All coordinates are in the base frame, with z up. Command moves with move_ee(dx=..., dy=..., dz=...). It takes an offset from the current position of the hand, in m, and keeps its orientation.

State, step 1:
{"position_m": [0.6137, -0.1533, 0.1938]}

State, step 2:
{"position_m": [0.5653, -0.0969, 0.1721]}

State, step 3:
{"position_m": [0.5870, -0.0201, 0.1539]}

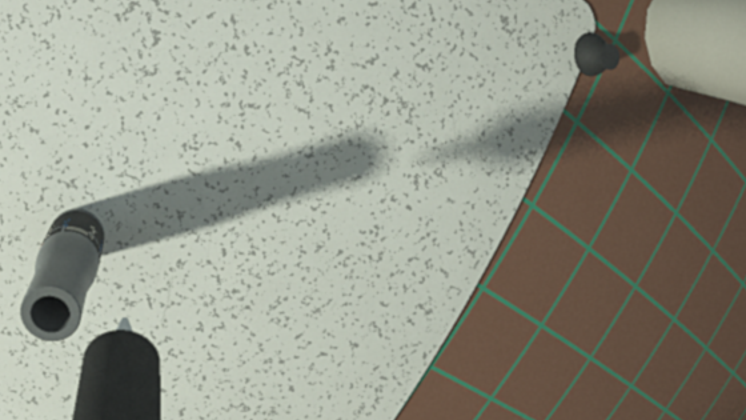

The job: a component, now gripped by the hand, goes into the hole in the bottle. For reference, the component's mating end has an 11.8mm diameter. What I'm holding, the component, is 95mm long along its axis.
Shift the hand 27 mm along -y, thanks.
move_ee(dx=0.0000, dy=-0.0270, dz=0.0000)
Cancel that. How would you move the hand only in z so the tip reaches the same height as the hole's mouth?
move_ee(dx=0.0000, dy=0.0000, dz=-0.0019)
